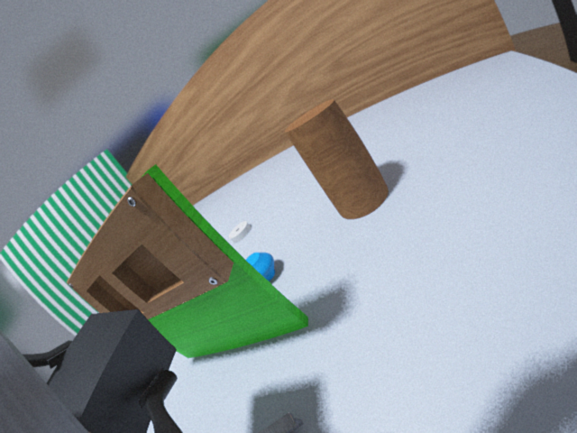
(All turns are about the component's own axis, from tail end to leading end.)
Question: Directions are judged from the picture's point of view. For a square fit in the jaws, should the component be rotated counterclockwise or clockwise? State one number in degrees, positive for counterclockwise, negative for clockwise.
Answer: -23
